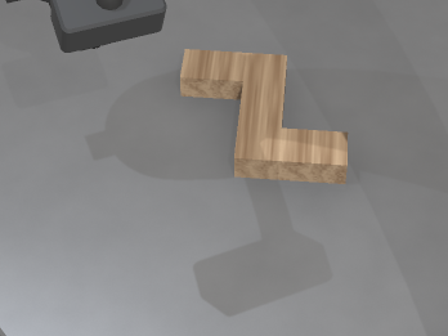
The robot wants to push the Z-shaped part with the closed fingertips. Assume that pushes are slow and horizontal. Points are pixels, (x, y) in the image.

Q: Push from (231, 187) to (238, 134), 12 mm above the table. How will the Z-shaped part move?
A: It slides, and turns clockwise by about 10° (seen from above).
